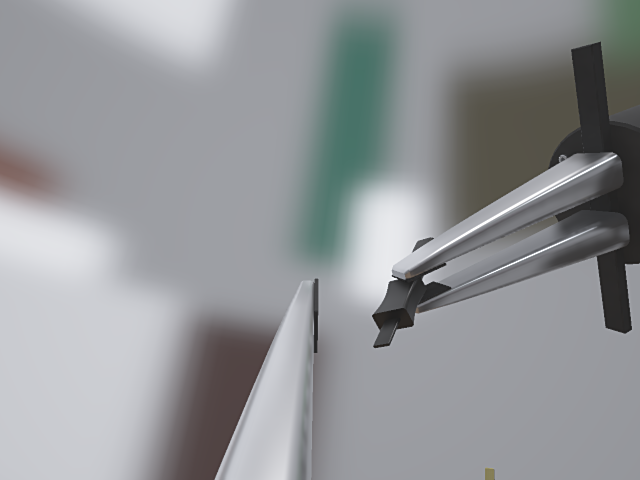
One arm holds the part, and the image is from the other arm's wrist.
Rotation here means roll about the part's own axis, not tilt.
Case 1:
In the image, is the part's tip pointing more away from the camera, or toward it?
Toward
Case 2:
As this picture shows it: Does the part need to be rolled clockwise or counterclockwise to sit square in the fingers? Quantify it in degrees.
Clockwise, 11°
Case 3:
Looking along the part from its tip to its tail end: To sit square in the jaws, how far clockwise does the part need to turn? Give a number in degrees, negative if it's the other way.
11
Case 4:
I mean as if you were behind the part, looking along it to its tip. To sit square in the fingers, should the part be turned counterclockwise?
Yes
